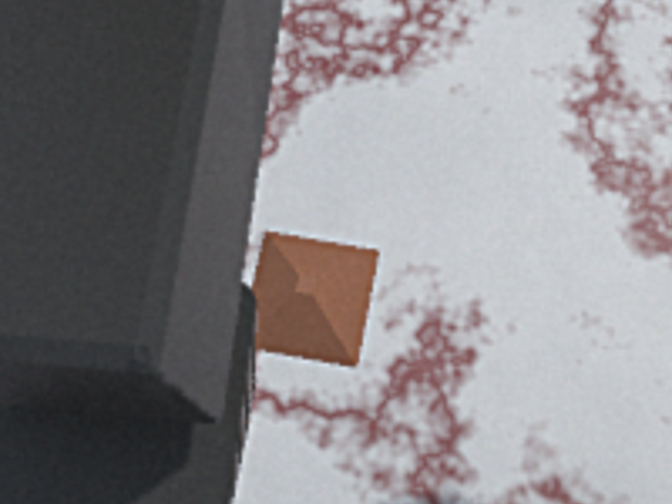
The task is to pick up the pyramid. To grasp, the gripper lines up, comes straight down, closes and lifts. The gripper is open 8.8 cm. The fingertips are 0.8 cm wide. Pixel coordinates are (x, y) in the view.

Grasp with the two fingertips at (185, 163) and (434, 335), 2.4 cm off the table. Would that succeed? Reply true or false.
false
